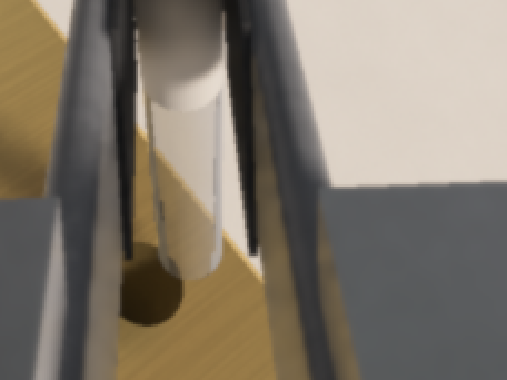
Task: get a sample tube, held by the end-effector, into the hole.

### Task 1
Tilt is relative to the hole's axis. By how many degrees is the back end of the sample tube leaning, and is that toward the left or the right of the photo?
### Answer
18.7°, toward the left.
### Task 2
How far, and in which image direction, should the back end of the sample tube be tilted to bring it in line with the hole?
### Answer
18.7° to the right
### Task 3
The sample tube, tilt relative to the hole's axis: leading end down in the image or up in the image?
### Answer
up
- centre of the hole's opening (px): (142, 283)
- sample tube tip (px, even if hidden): (190, 251)
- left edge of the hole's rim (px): (101, 278)
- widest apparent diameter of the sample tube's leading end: 58 px
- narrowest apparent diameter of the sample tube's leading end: 56 px
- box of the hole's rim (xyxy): [101, 242, 183, 326]
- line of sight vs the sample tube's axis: 21.2°
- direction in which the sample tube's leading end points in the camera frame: [0.06, 0.61, 0.79]
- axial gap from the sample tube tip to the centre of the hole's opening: 12 mm
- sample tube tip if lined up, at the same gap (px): (167, 249)
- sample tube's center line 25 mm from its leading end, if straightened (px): (254, 167)
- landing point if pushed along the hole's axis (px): (164, 285)
